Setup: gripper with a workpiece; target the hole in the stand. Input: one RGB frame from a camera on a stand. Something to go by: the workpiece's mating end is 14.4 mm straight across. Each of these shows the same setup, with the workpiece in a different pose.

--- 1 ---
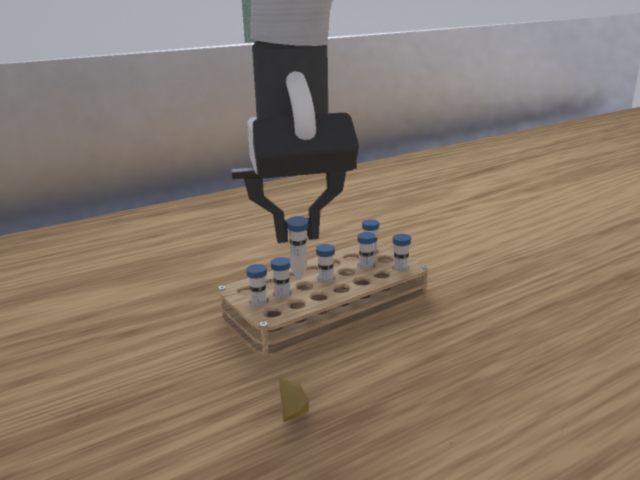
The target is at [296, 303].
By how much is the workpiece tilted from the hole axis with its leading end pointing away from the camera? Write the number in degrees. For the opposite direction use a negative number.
7
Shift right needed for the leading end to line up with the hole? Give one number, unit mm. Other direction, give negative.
-3.3
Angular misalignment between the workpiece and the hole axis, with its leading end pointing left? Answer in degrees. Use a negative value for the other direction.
1
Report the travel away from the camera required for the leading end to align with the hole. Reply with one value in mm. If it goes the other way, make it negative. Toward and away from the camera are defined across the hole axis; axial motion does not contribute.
-5.1
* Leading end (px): [299, 279]
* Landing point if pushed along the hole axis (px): [299, 300]

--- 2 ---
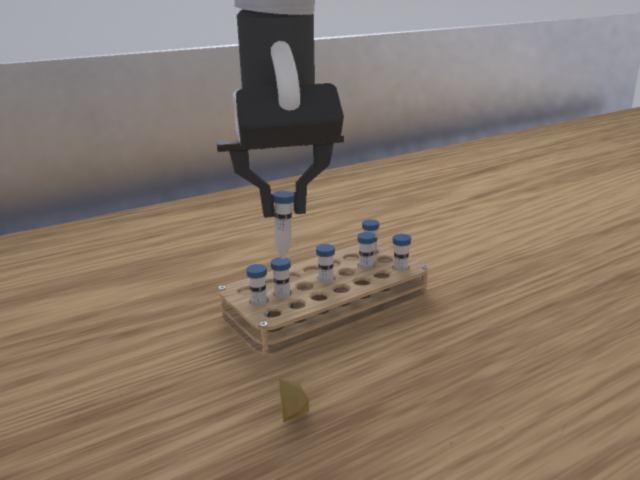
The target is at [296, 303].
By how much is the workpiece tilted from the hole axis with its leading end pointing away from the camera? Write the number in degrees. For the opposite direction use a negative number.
0
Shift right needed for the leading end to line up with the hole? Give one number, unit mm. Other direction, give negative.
9.7
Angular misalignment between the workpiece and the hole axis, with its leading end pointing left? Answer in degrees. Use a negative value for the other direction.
4
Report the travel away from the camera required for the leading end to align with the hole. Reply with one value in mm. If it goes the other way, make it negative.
-4.7
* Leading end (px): [282, 258]
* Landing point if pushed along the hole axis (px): [285, 301]

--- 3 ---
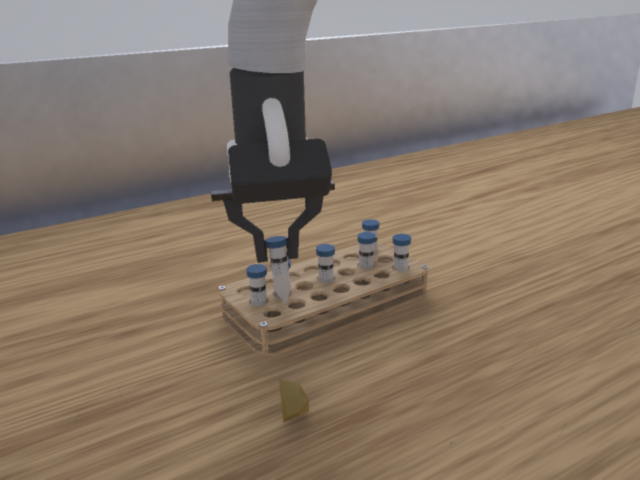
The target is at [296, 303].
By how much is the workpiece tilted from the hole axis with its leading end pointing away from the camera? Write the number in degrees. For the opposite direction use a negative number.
-7
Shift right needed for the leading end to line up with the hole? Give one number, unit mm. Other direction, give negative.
9.8
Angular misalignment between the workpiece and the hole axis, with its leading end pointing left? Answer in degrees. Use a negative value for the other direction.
-5
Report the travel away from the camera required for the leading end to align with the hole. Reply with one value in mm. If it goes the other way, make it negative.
2.1
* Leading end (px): [285, 302]
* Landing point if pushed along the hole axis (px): [285, 305]

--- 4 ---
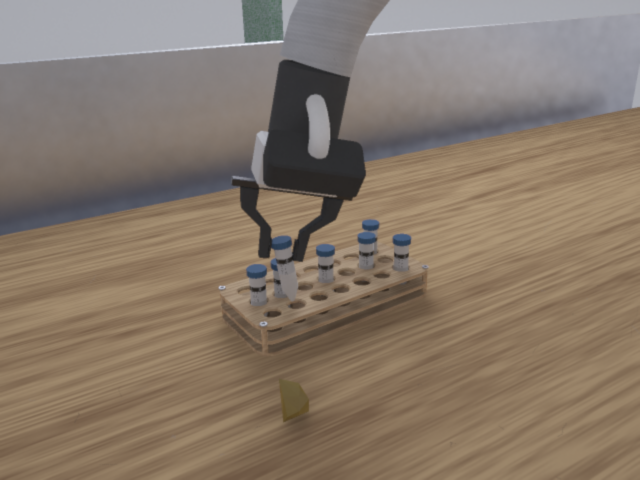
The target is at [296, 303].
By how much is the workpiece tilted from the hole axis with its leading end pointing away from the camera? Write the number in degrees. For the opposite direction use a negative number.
-2
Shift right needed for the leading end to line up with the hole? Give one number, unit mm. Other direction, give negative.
2.9
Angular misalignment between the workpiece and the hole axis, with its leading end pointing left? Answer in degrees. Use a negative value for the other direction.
-8
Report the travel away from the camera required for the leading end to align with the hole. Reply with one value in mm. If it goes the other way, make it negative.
2.8
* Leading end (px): [292, 300]
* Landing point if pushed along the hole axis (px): [293, 305]

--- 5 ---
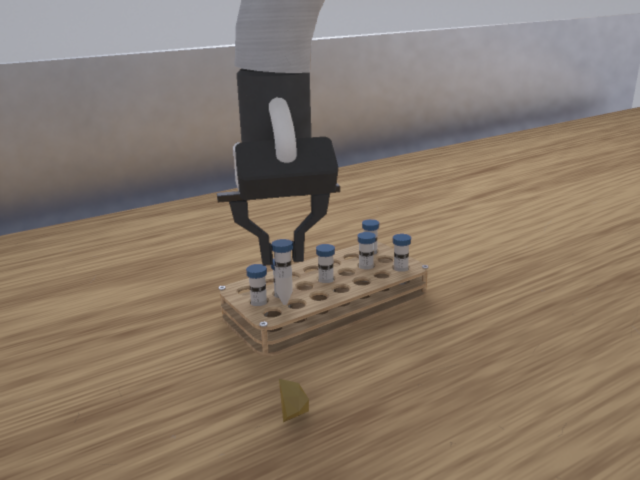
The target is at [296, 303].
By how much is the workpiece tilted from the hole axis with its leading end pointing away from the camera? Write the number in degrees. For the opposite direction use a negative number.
-2
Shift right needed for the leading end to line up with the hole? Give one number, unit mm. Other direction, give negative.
9.8
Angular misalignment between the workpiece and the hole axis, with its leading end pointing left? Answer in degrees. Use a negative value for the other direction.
0
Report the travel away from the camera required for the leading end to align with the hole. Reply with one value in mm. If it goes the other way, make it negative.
1.6
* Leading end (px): [285, 304]
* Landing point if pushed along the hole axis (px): [285, 305]

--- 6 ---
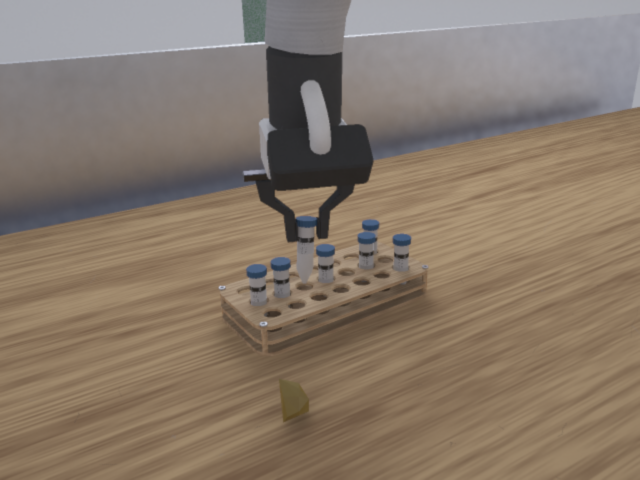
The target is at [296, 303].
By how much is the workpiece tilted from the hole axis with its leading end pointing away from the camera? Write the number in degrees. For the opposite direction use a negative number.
-7
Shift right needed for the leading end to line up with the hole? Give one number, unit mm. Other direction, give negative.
-7.9
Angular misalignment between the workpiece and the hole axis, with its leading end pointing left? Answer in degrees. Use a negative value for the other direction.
4
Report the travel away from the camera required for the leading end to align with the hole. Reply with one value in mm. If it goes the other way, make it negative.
-1.0
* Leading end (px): [304, 282]
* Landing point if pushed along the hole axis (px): [305, 302]

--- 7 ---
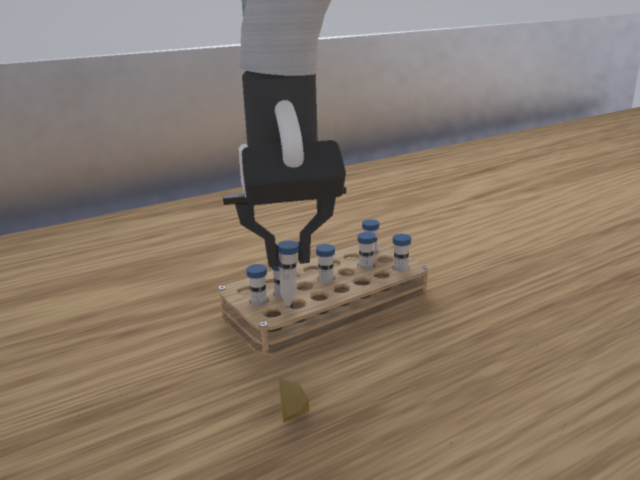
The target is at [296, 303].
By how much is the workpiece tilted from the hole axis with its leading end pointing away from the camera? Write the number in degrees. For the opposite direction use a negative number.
0
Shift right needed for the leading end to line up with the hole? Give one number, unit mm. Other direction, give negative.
7.2
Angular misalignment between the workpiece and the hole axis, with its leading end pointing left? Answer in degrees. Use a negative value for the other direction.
3
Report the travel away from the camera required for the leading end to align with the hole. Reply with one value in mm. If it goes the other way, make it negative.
2.3
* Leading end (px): [288, 305]
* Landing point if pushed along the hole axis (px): [288, 305]

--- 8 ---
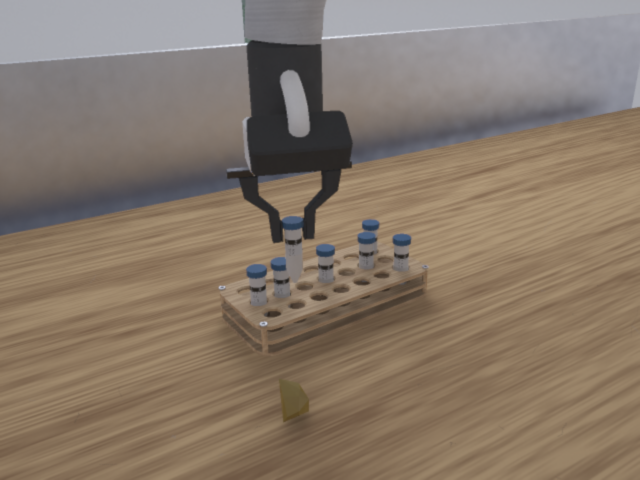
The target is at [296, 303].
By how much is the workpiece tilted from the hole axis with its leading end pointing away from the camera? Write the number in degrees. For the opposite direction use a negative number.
0
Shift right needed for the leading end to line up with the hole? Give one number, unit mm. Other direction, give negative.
0.0
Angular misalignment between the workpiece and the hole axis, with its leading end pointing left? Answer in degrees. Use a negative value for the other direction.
0
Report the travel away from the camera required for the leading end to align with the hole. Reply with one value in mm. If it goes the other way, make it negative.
0.0
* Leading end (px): [295, 282]
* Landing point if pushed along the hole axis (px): [296, 303]
